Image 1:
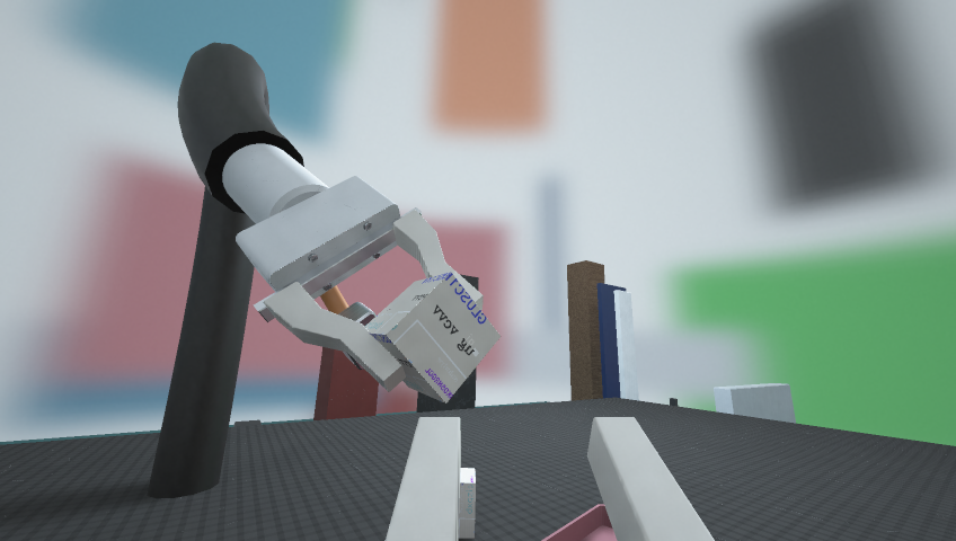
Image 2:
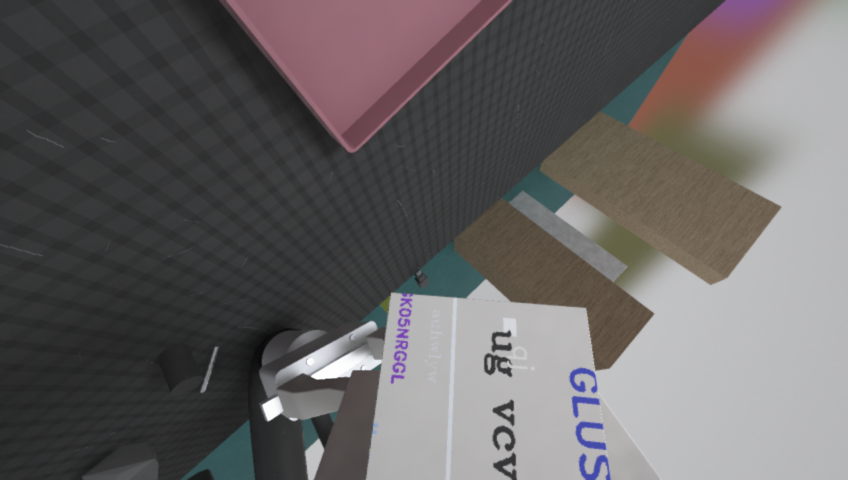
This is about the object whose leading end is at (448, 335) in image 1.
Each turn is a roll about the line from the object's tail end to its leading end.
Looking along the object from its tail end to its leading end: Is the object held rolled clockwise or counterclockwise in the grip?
Clockwise
